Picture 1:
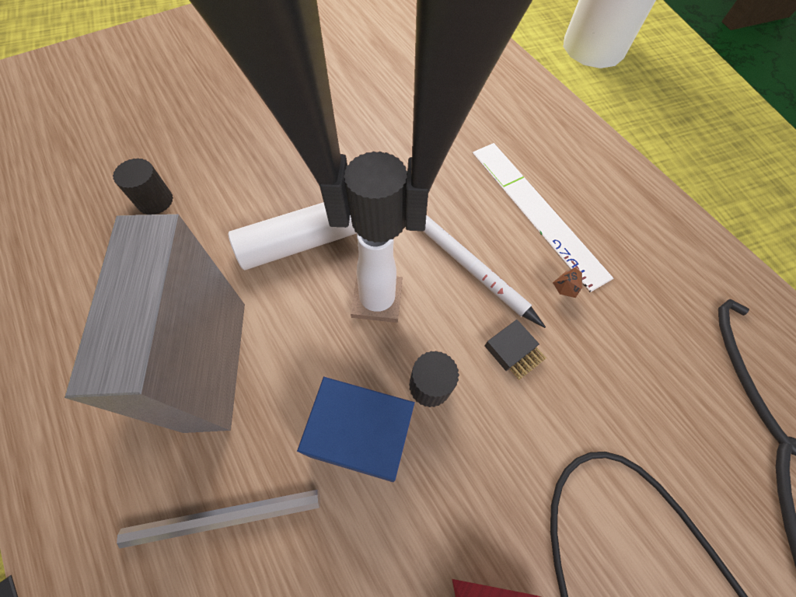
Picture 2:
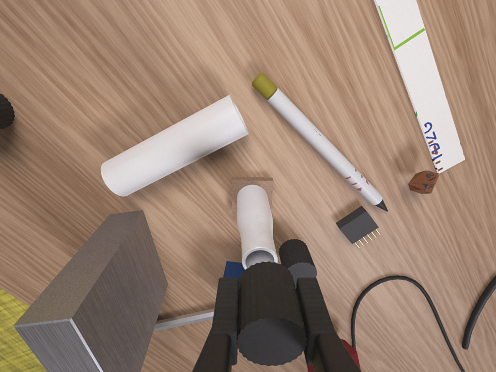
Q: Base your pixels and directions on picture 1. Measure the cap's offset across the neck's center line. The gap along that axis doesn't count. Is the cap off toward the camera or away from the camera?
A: toward the camera

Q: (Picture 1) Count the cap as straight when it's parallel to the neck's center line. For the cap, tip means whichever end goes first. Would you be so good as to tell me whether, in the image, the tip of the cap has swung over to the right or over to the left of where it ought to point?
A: It has swung 2° over to the right.

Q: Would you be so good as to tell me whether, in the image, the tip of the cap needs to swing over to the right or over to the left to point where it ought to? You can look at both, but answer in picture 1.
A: It needs to swing 2° over to the left.

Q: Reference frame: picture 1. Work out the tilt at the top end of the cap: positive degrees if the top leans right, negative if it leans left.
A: -2°

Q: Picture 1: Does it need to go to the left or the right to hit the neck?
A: left

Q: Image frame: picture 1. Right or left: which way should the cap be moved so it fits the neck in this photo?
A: left

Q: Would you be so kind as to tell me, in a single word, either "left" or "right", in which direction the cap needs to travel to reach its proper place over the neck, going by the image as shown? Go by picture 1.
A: left

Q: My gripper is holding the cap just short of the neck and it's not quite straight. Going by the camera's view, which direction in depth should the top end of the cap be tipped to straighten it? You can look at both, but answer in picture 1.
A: Toward the camera

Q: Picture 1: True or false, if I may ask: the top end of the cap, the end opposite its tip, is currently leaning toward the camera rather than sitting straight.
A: False

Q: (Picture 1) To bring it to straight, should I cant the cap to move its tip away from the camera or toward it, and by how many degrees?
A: Tip away from the camera, 2°
